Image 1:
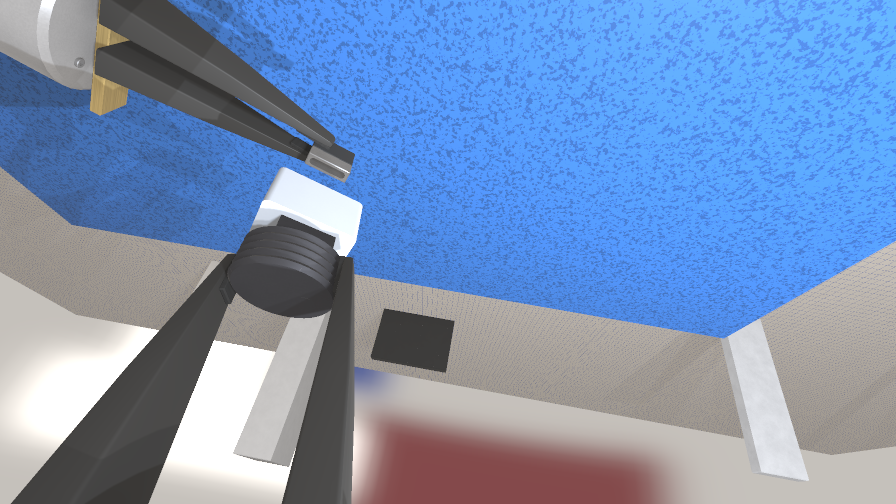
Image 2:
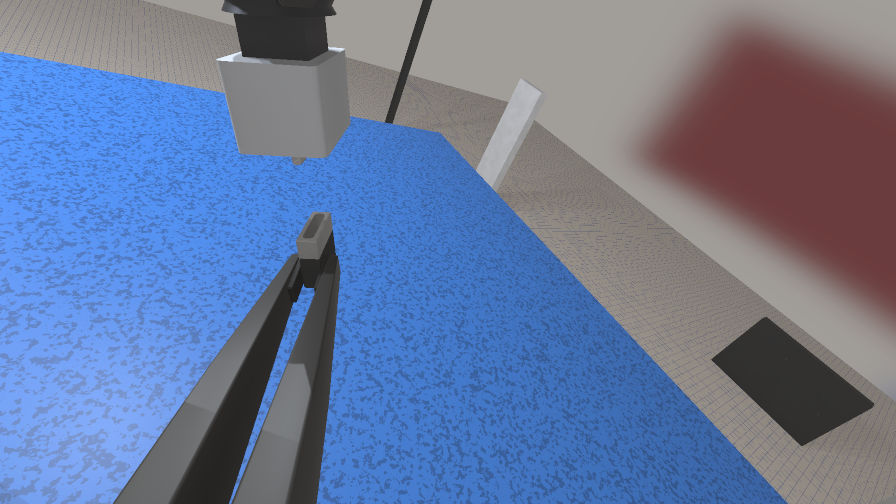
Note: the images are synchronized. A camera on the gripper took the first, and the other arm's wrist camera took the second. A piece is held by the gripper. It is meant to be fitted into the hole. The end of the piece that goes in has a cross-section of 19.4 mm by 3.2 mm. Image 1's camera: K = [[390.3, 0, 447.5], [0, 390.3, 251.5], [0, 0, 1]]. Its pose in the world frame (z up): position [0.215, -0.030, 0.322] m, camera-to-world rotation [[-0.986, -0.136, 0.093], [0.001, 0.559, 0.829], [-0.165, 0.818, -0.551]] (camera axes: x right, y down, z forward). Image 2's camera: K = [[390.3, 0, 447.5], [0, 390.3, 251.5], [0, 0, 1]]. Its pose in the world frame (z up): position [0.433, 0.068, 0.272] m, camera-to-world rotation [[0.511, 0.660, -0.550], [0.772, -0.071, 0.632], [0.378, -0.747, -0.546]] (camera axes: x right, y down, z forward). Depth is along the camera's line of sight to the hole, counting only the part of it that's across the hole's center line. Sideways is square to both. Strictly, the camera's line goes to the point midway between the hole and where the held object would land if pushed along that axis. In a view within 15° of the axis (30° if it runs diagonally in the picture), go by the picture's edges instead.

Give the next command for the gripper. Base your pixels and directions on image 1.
It's lined up and straight, so slide it straight in.

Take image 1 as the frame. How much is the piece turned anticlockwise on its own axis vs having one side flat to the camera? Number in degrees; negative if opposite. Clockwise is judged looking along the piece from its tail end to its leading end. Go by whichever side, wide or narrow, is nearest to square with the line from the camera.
-6.6

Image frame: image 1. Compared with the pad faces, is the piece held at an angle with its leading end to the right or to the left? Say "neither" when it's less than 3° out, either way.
neither

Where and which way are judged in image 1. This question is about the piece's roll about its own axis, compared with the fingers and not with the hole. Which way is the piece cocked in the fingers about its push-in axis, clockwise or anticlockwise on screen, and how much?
clockwise, 28.8°

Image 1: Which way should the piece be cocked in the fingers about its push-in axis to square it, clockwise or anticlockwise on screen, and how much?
anticlockwise, 28.8°
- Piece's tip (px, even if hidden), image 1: [316, 198]
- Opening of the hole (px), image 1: [327, 168]
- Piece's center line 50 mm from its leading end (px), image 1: [292, 265]
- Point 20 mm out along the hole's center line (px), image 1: [320, 187]
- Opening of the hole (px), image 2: [314, 225]
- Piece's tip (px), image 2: [304, 155]
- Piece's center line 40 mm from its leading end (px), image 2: [285, 31]
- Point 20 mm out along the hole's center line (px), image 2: [307, 180]
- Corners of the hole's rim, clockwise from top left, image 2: [315, 213], [325, 213], [312, 238], [301, 238]
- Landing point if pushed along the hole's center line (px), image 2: [314, 225]
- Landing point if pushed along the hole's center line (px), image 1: [327, 168]
